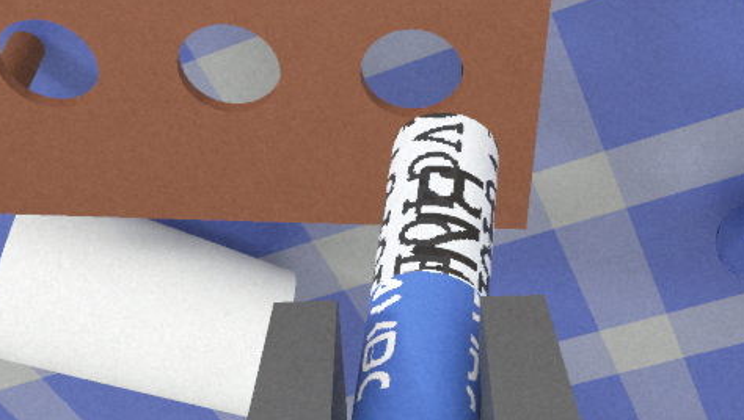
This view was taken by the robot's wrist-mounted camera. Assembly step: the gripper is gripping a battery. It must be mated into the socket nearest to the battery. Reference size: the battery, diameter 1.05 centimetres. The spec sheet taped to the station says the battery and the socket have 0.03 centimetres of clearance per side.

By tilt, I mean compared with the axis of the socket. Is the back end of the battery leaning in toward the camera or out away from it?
away
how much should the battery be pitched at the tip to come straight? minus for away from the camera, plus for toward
-6°
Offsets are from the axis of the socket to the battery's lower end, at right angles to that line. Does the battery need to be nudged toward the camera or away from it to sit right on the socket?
Toward it
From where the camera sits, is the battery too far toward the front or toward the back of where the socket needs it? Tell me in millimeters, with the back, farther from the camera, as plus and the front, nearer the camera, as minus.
+1 mm
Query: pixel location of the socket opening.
[411, 74]
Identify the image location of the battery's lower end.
[446, 149]
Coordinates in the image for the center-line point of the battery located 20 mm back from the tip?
[428, 305]
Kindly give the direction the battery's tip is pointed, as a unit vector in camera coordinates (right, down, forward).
[0.10, -0.78, 0.62]
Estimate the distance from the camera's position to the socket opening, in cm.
12.6 cm
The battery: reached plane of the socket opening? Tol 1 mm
No
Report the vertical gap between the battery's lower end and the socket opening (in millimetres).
12
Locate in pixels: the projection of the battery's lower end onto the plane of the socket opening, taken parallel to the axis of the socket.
[447, 82]
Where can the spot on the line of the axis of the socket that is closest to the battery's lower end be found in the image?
[408, 142]
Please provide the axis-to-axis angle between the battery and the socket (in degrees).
7
